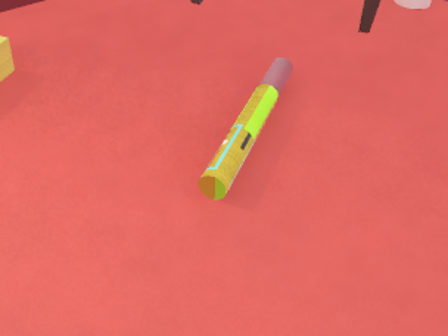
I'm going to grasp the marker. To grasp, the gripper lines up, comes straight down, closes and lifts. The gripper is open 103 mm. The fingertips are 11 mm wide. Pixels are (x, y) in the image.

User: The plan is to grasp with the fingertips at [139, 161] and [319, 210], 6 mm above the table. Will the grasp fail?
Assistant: No
